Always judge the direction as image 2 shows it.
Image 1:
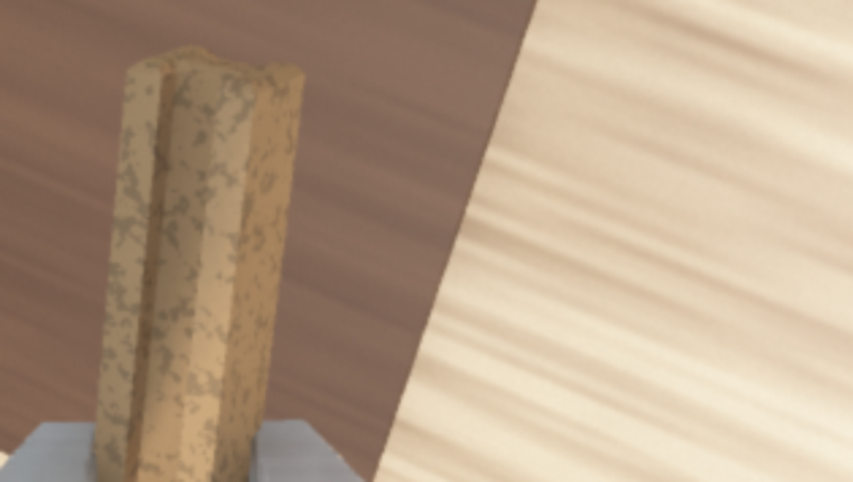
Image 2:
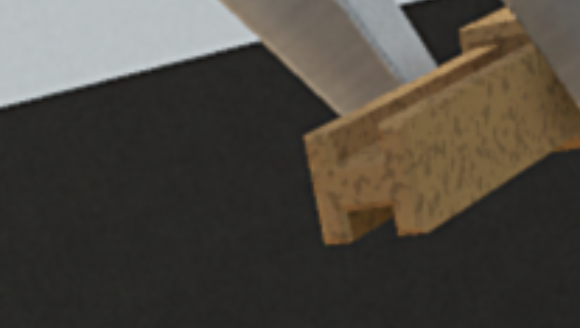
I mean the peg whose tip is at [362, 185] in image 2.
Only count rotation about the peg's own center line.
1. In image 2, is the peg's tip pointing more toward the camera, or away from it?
Toward

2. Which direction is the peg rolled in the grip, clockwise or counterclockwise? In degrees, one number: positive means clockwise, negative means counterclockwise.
+24.8
